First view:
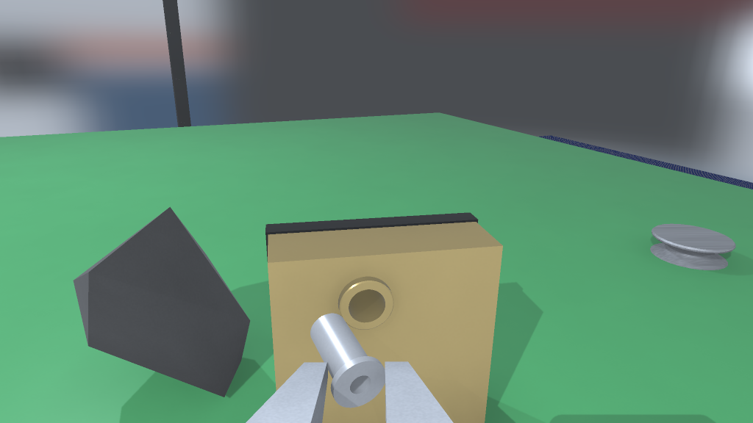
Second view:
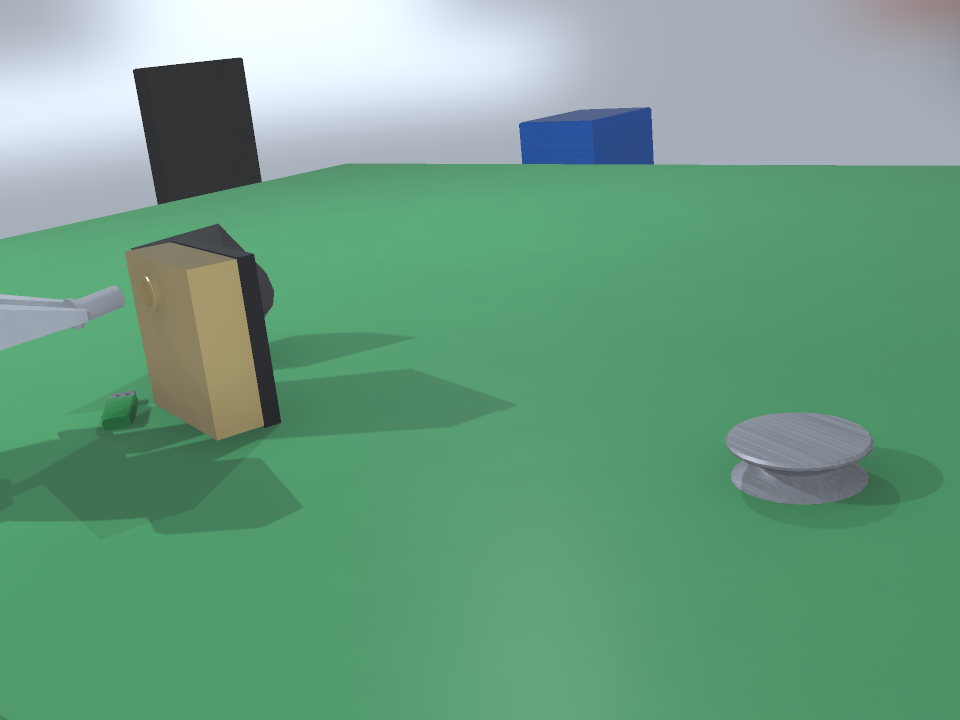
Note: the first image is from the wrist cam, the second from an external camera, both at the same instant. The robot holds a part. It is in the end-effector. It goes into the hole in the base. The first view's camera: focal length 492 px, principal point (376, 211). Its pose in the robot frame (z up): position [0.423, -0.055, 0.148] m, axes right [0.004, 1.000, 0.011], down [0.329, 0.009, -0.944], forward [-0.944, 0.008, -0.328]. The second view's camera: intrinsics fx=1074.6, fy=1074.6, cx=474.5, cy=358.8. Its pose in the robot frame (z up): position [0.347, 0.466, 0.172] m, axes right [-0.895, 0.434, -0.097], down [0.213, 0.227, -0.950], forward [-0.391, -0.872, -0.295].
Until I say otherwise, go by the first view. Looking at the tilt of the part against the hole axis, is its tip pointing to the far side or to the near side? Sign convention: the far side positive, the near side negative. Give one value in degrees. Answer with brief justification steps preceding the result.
Tip at (327, 329)
20 mm back along its center line: (352, 371)
If it were straight, that would be at (335, 369)
The difference has a component of 9.0 px to the far side
At about 3.03 px/mm, that's 9.0 / 3.03 = 3.0 mm
Its back end leans asin(3.0 / 20) = 9° that way, so its tip points to the near side
Answer: -9
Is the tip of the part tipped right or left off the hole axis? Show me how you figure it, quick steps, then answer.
Tip at (327, 329)
20 mm back along its center line: (352, 371)
If it were straight, that would be at (335, 369)
The difference has a component of 15.7 px right
At about 3.72 px/mm, that's 15.7 / 3.72 = 4.2 mm
Its back end leans asin(4.2 / 20) = 12° that way, so its tip points left
Answer: Left
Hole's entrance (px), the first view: (367, 306)
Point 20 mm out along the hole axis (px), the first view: (379, 340)
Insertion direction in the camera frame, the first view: [-0.20, -0.32, 0.93]
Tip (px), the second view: (117, 296)
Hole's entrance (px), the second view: (147, 294)
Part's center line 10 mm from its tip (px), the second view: (99, 303)
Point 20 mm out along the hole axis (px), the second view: (105, 303)
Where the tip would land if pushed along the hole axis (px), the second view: (137, 292)
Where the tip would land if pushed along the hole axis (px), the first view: (324, 312)
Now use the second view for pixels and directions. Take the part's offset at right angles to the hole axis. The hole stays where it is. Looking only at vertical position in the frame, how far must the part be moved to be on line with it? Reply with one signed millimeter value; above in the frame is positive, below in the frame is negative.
-2.0 mm
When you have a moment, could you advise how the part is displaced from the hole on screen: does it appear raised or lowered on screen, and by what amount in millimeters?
Raised, 2.0 mm
